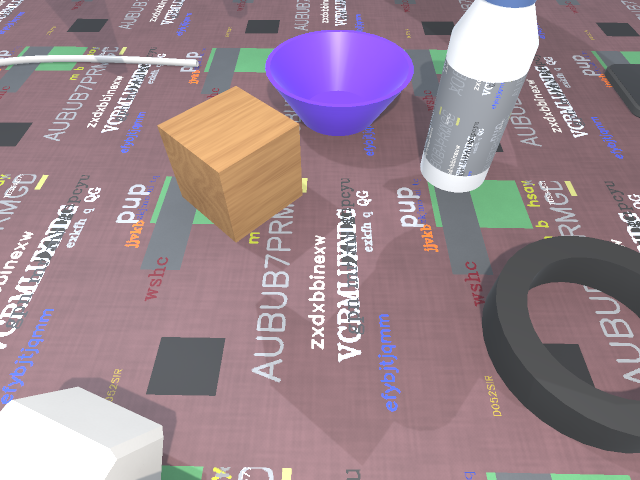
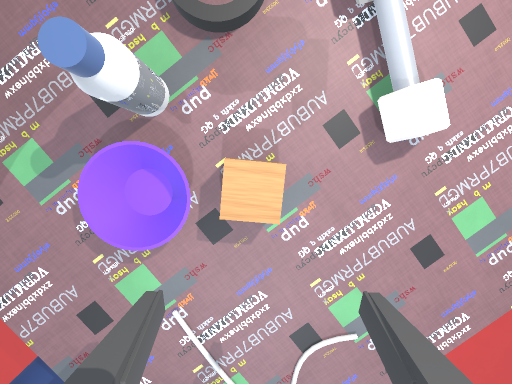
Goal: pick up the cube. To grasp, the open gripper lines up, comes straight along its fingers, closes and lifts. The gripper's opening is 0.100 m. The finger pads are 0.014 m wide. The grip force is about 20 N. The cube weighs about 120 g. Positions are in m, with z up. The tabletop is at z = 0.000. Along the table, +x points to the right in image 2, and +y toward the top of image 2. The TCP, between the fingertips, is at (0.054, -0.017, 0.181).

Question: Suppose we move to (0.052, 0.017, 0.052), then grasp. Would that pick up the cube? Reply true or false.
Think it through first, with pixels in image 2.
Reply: Open fingertips: (200, 195) and (304, 197)
Their height above the table: 0.052 m
Way in: clear.
The fingers overlap it by 0.008 m from their tips.
Width at the pads: 0.058 m
Once gripped, the pads press on it head-on.
Weight: about 120 g
Center of mass: (252, 188)
The pads can hold that.
Answer: true

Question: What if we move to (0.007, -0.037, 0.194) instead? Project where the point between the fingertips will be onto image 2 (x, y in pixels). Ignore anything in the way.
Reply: (162, 357)

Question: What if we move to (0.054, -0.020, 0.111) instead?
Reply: (258, 256)

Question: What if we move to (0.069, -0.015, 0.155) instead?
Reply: (284, 274)

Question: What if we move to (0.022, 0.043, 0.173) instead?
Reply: (198, 182)
